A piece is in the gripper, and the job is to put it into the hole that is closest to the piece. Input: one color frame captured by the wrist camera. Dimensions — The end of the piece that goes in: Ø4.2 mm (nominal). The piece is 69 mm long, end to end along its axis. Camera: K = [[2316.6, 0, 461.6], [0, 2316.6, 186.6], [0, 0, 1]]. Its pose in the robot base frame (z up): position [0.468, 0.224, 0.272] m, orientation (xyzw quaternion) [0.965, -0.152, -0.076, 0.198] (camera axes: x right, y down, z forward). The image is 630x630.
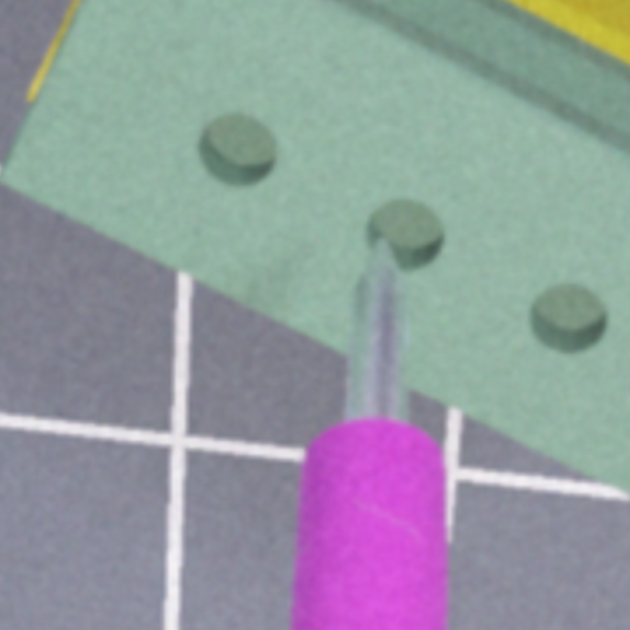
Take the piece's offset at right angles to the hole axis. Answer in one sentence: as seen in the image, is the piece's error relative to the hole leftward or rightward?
Its error is leftward.
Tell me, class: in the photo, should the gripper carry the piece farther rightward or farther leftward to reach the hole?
It should carry it farther rightward.
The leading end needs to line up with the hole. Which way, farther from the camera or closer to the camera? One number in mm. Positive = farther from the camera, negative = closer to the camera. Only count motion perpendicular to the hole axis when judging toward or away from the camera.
3.4
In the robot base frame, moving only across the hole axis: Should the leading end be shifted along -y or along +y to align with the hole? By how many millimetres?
3.7 mm -y
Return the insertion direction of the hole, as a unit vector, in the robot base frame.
[0.00, 0.00, -1.00]
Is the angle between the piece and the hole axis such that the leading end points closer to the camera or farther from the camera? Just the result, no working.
closer
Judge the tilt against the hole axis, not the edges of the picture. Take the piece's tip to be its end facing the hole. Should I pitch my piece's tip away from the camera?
Yes.
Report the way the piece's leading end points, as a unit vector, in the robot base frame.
[0.00, 0.26, -0.96]
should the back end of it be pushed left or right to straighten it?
left
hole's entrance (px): (404, 235)
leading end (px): (382, 241)
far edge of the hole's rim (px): (395, 269)
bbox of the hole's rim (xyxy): [365, 199, 444, 270]
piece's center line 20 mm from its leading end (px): (375, 430)
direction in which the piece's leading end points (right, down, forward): [0.00, -0.62, 0.78]
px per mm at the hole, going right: 12.7
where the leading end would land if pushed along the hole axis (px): (396, 191)
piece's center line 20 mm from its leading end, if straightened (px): (347, 369)
